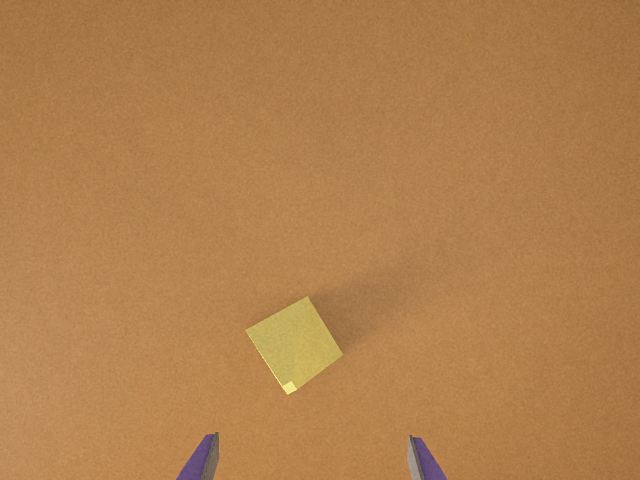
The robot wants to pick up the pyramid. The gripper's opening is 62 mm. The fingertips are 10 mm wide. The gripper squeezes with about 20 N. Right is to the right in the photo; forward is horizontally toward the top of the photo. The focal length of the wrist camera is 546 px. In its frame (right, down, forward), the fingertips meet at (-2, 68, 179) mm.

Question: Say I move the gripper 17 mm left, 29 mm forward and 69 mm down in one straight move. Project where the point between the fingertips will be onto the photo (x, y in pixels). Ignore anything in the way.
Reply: (275, 294)

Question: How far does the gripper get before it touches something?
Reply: All the way
